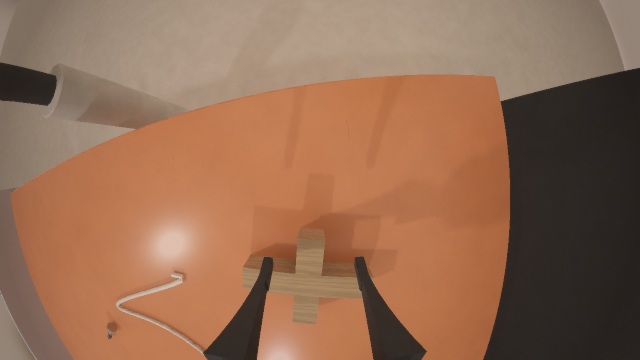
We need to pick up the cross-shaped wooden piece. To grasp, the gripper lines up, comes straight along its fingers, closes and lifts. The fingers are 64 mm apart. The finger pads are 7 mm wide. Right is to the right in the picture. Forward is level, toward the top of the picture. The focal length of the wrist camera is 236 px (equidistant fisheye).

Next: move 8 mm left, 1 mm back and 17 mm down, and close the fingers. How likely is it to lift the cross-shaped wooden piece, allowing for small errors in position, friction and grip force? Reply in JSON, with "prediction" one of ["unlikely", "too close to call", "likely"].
{"prediction": "too close to call"}
